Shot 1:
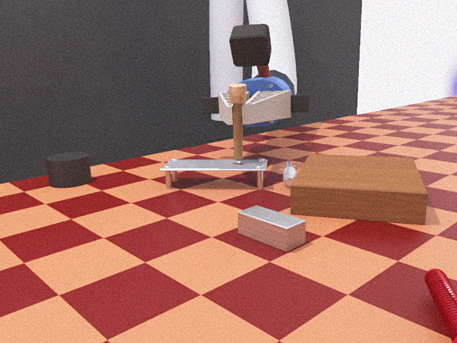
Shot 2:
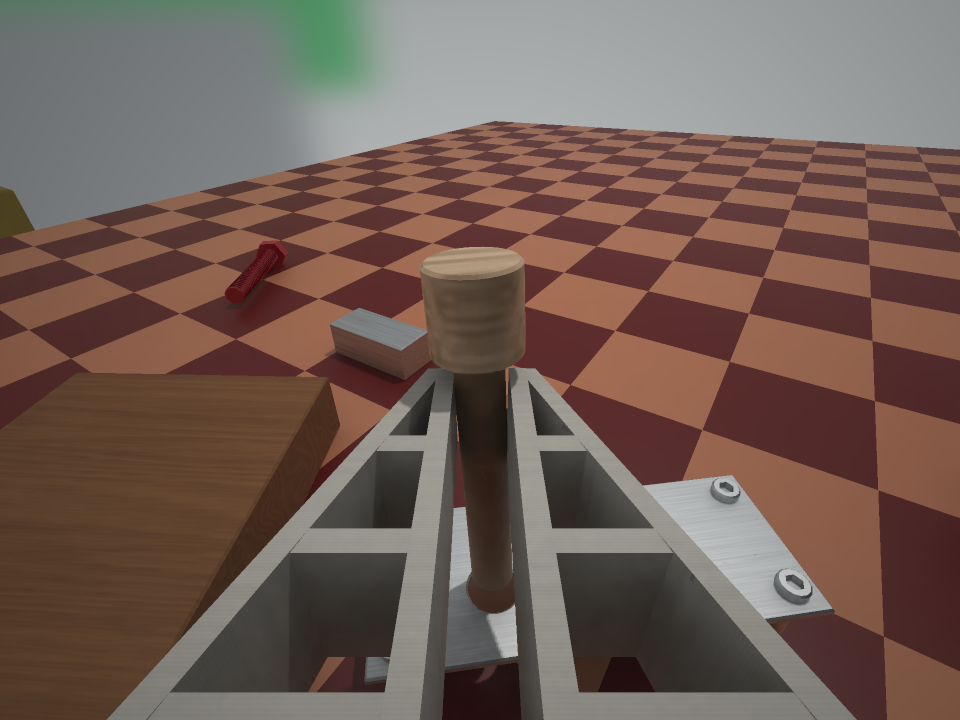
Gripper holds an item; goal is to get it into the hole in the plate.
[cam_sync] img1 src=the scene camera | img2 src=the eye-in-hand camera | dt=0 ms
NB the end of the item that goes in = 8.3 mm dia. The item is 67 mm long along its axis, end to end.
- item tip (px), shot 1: (238, 159)
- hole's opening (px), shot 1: (238, 163)
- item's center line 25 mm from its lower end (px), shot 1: (238, 132)
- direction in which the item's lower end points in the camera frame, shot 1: [0.02, 0.94, 0.34]
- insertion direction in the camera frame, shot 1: [0.03, 0.97, 0.24]
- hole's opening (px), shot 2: (493, 586)
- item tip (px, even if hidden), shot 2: (492, 576)
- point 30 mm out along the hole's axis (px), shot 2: (491, 489)
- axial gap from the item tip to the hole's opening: 3.6 mm
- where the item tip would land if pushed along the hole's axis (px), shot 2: (492, 586)
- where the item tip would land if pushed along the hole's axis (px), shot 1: (238, 163)

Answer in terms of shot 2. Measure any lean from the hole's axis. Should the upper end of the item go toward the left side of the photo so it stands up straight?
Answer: No

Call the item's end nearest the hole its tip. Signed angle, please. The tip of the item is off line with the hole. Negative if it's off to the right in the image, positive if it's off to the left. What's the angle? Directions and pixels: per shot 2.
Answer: -2°

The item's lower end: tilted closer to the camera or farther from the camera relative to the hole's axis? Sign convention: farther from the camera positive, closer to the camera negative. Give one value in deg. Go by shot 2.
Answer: -6

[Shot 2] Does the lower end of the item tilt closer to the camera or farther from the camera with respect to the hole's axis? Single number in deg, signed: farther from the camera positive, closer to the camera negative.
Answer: -6
